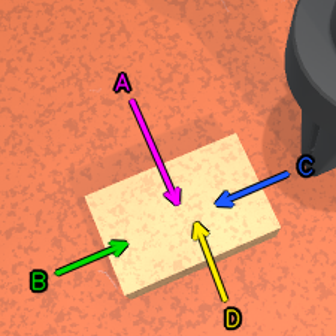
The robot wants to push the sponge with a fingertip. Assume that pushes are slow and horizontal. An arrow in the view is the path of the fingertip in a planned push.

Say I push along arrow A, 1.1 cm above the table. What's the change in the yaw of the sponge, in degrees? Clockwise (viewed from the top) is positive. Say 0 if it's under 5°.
0
